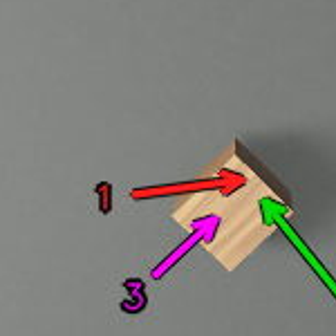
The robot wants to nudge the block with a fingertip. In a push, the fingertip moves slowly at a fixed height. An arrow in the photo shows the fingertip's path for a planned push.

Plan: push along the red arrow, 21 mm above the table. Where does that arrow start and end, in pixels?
From (135, 194) to (241, 179)

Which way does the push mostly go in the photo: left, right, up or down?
right

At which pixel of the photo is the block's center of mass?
(233, 202)

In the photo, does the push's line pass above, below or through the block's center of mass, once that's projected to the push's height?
Above it

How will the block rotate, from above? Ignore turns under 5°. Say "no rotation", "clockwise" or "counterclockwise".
clockwise
